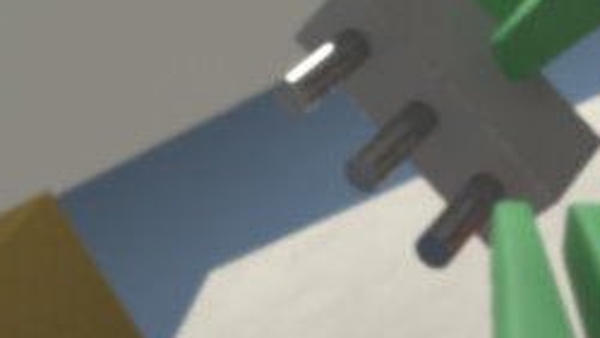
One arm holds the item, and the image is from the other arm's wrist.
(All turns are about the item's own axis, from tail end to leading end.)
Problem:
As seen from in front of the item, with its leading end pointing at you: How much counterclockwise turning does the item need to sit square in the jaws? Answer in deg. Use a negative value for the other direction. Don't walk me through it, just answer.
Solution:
-19
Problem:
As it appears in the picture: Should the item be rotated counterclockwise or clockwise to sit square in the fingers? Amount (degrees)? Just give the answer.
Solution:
clockwise, 19°
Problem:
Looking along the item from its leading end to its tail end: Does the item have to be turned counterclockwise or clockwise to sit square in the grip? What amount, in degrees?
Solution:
clockwise, 19°
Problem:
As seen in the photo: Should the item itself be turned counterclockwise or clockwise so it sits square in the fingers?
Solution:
clockwise
